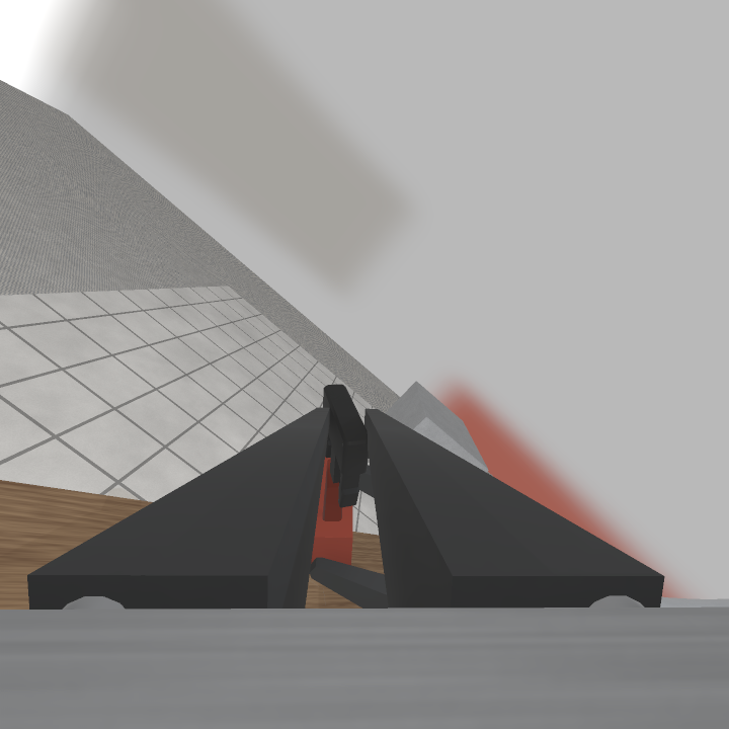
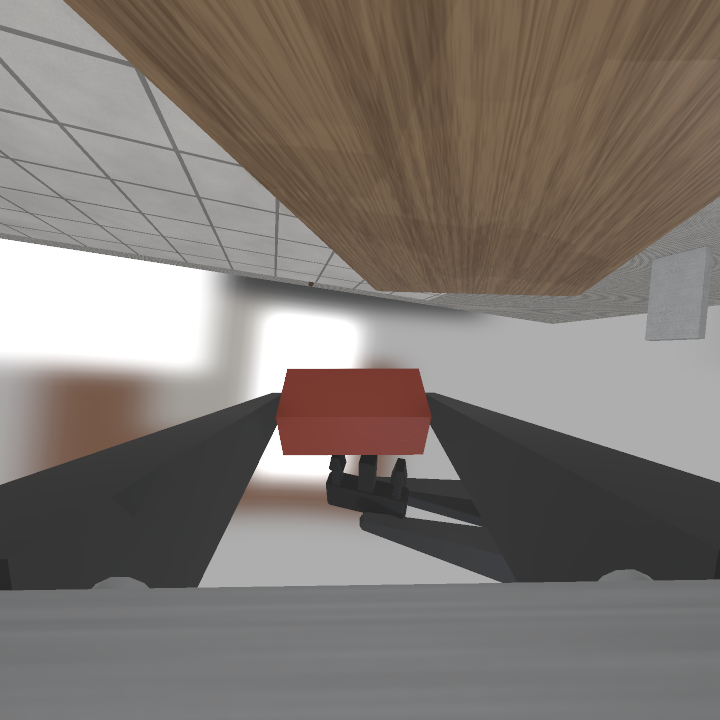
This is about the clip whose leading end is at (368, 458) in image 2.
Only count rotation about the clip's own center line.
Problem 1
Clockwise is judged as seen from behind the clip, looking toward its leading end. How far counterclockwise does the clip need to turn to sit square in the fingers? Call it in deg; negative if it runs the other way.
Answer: -15
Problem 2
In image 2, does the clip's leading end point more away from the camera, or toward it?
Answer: Toward
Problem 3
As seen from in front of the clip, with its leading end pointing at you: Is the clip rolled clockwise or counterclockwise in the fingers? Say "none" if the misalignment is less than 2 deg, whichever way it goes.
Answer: Clockwise
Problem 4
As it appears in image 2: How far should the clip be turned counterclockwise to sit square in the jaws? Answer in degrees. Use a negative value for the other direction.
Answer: 15
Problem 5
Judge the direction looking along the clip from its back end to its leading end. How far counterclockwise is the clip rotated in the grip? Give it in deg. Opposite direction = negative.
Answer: 15
